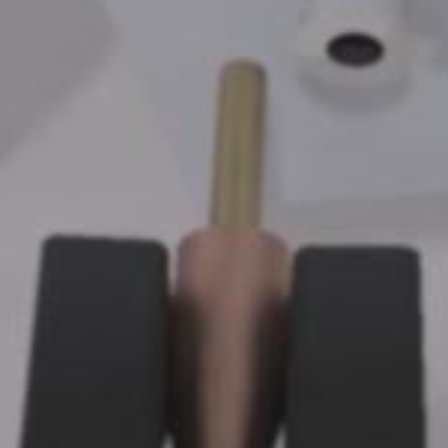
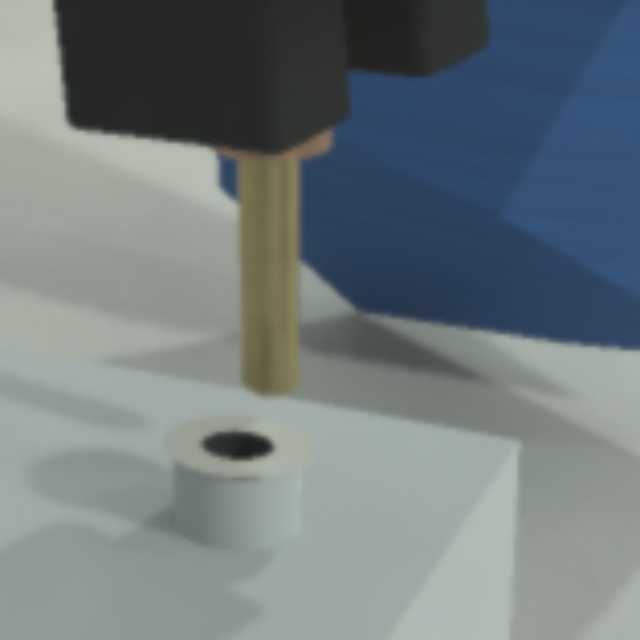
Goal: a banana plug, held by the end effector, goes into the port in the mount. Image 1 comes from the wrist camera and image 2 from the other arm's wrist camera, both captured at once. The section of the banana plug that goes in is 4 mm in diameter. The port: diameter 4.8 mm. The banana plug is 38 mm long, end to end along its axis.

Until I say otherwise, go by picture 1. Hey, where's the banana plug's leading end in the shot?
(243, 69)
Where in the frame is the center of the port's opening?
(355, 49)
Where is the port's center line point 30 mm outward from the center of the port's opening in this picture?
(330, 379)
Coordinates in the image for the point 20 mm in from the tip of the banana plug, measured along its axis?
(232, 276)
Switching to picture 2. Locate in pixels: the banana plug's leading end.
(270, 389)
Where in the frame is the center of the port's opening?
(237, 445)
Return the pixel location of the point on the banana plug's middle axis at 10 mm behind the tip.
(269, 252)
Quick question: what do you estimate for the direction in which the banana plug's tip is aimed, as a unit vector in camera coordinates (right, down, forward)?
[0.05, 0.97, 0.25]
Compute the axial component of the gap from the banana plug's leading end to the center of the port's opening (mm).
0.2
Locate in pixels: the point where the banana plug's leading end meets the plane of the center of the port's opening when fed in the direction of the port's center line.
(270, 392)
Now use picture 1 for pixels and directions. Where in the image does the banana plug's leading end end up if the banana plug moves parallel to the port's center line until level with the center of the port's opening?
(243, 66)
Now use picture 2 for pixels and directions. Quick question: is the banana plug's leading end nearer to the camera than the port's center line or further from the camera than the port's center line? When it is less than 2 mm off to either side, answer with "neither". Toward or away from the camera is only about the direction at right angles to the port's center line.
further
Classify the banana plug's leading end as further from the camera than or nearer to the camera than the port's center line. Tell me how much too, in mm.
9.3 mm further
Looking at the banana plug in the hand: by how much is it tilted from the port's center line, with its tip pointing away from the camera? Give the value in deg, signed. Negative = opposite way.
3
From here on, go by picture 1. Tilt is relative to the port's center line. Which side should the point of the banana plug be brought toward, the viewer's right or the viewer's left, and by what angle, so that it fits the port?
The viewer's right, 3°
